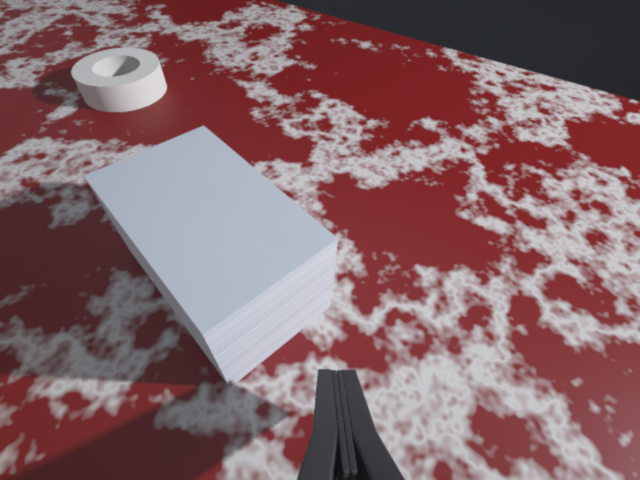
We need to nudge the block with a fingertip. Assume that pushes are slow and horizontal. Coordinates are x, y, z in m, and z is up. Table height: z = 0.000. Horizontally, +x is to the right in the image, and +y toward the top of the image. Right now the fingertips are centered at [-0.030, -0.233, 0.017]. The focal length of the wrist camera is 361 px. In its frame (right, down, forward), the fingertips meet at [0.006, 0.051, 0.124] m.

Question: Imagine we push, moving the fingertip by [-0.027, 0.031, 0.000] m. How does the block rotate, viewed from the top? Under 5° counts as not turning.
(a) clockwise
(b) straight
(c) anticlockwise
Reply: b
